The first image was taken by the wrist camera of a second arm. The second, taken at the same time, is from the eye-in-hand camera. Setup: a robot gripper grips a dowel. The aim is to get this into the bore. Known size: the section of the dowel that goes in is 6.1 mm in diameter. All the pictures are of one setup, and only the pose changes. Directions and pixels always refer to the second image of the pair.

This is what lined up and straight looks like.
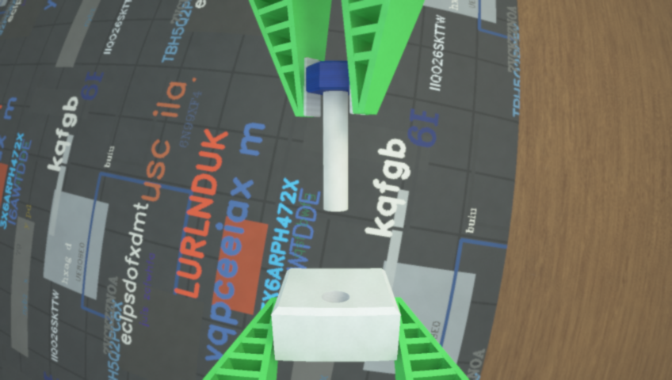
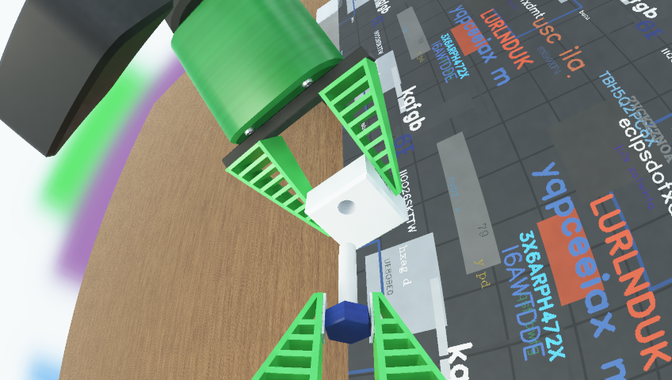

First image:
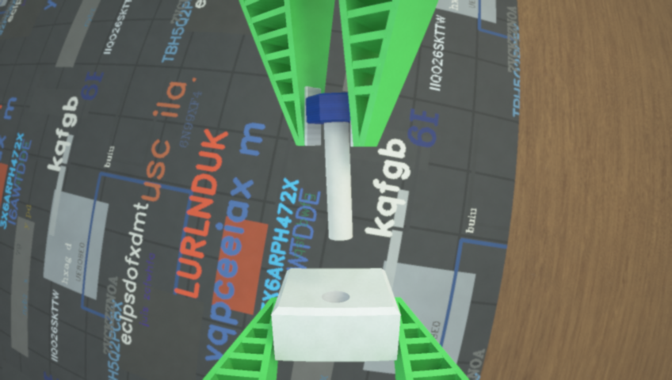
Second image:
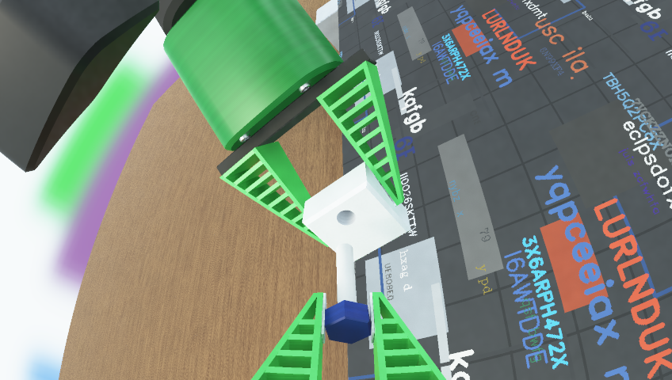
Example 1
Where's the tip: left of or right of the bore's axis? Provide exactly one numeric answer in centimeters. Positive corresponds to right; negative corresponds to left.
-0.07

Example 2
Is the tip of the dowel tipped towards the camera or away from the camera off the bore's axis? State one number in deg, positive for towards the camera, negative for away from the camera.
-1
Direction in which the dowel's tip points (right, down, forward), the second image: [-0.01, -0.55, 0.84]
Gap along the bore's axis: 1.70 cm

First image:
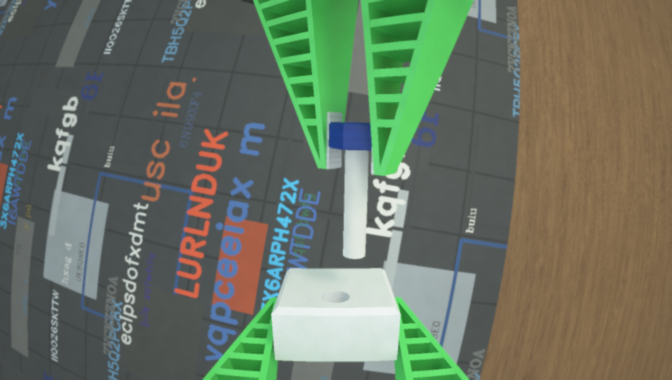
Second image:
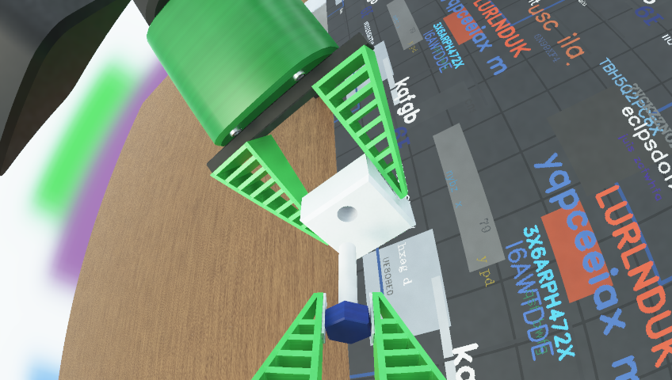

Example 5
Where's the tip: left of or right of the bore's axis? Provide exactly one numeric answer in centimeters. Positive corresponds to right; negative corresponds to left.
-0.08

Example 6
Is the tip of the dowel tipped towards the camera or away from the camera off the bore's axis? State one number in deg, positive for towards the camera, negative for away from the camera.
-1
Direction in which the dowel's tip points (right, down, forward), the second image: [0.02, -0.57, 0.82]
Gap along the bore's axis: 1.03 cm

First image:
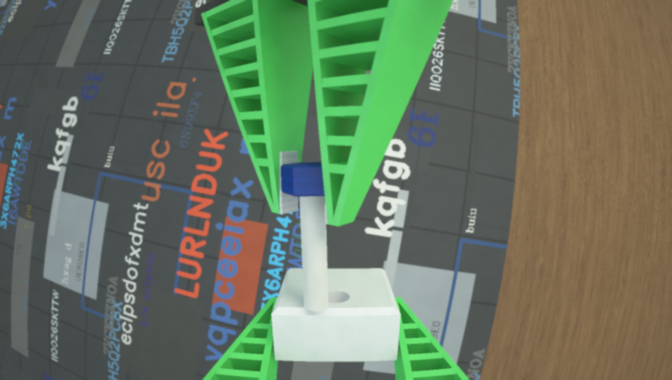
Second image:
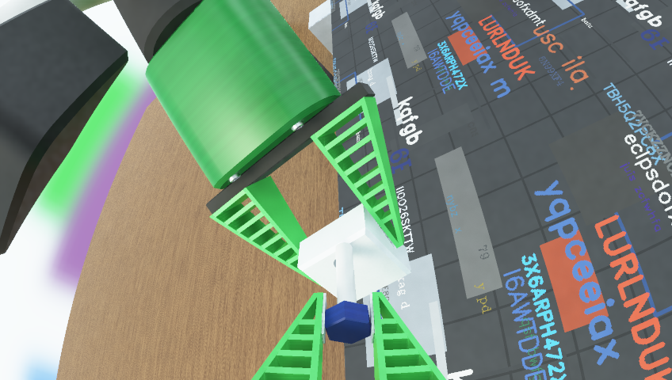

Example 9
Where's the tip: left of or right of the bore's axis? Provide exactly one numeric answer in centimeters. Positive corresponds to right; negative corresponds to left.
0.02

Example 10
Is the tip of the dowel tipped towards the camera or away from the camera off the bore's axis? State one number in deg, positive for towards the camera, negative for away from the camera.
0
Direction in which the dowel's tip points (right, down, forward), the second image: [-0.02, -0.56, 0.83]
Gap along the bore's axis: 0.02 cm

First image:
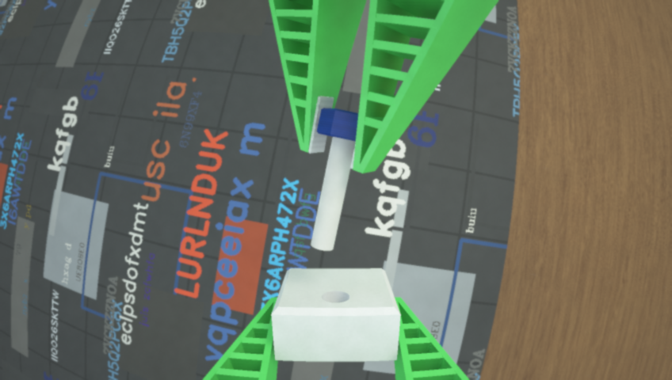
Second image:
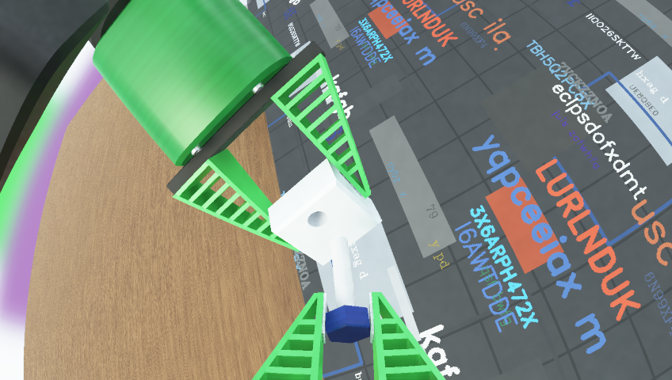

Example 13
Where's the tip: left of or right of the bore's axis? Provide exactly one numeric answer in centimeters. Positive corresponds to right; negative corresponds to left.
0.49

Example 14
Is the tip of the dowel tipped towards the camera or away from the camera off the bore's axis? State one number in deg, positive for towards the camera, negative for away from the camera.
5
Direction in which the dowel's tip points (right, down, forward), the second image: [-0.08, -0.68, 0.72]
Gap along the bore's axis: 1.34 cm
